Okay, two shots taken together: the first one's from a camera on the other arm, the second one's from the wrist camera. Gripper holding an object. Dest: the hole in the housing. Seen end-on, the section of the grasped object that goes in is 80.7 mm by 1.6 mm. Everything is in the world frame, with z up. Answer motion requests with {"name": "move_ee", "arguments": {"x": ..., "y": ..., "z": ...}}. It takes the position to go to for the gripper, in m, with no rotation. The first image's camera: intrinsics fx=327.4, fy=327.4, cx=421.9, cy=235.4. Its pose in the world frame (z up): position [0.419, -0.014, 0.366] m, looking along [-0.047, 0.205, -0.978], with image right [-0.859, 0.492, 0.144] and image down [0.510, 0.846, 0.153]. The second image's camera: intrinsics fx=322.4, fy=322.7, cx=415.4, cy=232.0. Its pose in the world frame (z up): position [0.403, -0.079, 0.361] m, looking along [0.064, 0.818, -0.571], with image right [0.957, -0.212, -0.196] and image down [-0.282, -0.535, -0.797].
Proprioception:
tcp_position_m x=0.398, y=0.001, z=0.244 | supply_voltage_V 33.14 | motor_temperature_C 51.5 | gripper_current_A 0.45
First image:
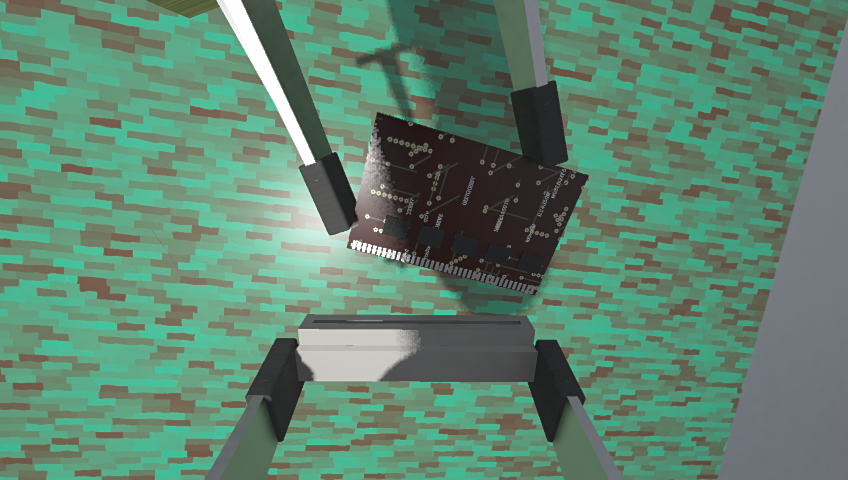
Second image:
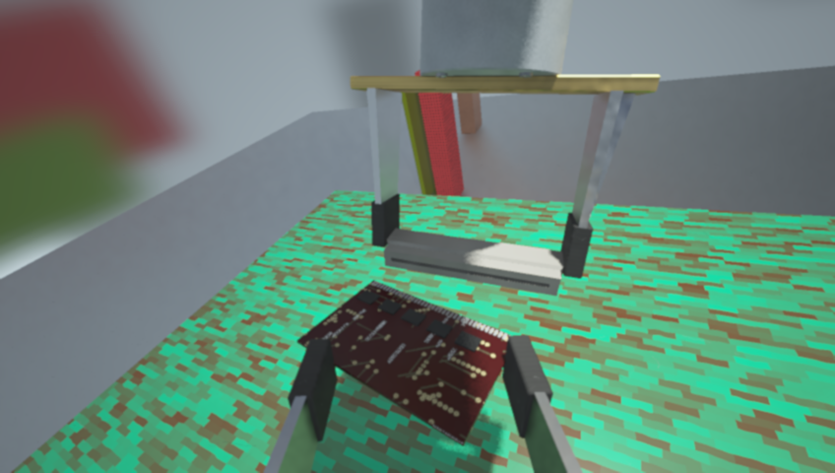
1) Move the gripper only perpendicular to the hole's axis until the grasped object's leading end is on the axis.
{"name": "move_ee", "arguments": {"x": 0.409, "y": -0.004, "z": 0.254}}
